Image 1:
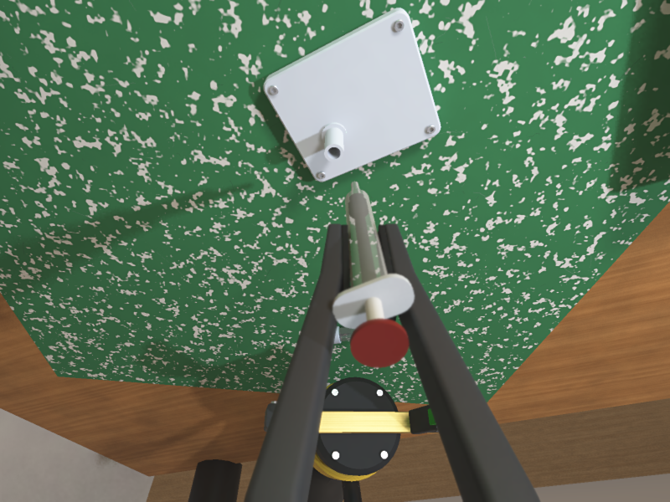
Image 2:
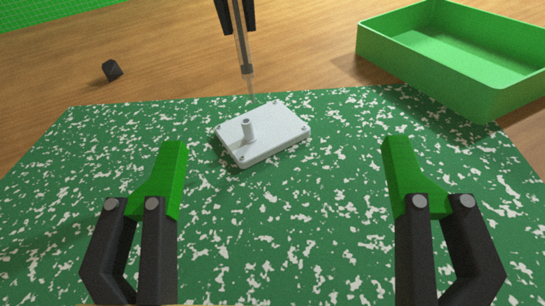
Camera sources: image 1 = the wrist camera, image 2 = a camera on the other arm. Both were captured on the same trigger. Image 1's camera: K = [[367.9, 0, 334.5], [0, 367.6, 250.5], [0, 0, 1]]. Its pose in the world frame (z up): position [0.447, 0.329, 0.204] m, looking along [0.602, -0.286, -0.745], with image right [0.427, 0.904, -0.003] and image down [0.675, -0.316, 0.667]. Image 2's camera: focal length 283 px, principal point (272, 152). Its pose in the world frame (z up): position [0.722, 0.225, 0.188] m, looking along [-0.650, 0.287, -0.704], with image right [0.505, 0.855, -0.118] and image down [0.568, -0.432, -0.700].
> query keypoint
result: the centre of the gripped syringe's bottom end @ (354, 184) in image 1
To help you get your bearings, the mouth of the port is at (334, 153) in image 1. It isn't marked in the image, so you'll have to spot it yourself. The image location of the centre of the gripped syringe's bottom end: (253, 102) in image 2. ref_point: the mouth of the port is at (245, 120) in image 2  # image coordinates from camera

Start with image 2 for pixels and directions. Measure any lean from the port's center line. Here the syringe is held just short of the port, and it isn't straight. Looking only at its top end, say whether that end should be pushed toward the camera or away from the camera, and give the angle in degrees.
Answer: Toward the camera, 14.0°
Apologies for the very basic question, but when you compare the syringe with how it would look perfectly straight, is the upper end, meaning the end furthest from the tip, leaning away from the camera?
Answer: Yes
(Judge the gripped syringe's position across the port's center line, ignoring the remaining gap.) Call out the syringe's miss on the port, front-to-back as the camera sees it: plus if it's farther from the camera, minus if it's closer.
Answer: -6.3 mm
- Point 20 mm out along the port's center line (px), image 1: (333, 173)
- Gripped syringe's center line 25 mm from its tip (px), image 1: (357, 203)
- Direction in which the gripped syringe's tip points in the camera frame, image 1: [0.00, -0.47, 0.88]
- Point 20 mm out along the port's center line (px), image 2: (241, 102)
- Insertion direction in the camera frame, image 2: [0.12, 0.70, 0.70]
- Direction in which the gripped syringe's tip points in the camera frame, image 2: [0.13, 0.85, 0.51]
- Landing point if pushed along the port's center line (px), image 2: (257, 122)
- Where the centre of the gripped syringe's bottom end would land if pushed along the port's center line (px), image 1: (353, 162)
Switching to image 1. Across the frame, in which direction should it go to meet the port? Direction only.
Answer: left
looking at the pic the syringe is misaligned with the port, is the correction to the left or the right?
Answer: to the left
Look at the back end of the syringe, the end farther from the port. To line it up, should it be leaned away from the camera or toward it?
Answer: Away
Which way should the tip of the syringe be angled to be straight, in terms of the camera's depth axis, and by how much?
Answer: Toward the camera, 14.0°
